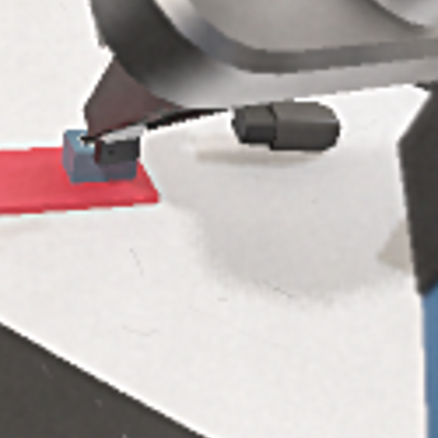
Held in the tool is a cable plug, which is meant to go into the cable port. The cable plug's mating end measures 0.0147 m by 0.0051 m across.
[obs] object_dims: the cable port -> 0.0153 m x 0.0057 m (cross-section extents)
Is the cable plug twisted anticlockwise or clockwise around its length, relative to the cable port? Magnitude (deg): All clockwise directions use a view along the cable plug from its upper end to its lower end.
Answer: Unclear from this view: probably between 11° clockwise and 27° anticlockwise. I'd look again from closer, or from another side.
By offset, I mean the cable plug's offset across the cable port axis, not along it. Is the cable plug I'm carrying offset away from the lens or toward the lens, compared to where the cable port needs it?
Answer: It's offset toward the lens.
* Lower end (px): (114, 160)
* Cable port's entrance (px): (102, 139)
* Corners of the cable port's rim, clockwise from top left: (79, 136), (120, 133), (125, 142), (83, 144)
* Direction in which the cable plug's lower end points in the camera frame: [-0.11, 0.83, 0.54]
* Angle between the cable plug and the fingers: 44°
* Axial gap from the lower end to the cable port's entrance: 1.0 mm
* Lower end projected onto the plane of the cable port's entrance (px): (114, 162)
